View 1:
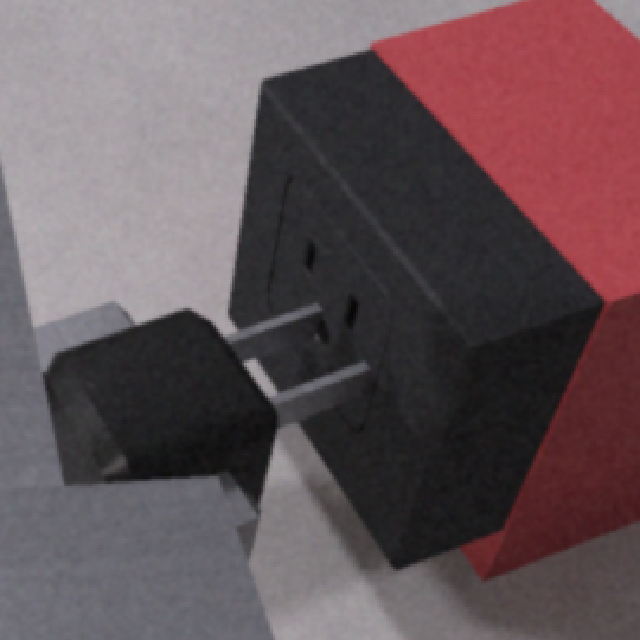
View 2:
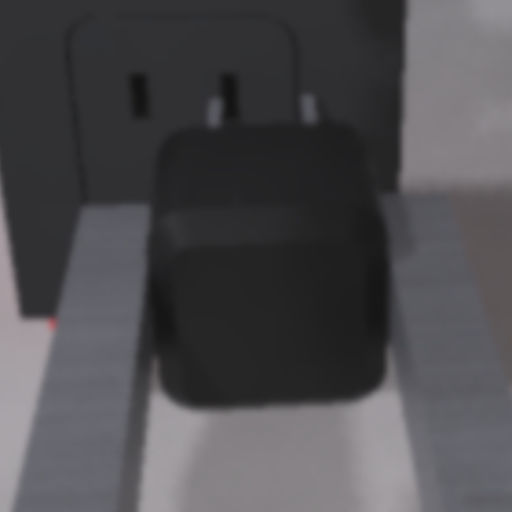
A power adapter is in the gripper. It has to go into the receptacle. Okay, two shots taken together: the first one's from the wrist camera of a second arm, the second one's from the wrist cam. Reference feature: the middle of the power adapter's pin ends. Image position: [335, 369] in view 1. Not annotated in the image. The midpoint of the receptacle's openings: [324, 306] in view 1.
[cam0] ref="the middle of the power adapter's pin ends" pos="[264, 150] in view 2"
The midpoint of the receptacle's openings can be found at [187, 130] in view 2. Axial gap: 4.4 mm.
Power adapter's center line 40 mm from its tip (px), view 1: [105, 455]
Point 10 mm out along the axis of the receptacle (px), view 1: [269, 324]
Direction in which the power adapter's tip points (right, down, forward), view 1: [0.92, -0.28, 0.28]
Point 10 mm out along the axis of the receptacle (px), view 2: [180, 162]
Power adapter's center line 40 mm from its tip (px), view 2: [270, 299]
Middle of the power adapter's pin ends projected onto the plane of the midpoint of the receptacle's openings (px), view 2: [264, 137]
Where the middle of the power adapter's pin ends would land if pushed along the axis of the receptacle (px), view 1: [360, 360]

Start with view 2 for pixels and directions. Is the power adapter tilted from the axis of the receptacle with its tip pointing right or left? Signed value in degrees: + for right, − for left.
-3

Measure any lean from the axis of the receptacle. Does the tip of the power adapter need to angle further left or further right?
Further right

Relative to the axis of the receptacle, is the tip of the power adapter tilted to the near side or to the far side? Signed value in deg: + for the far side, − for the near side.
2

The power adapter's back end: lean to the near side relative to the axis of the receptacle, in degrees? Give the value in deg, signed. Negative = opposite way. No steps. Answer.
2
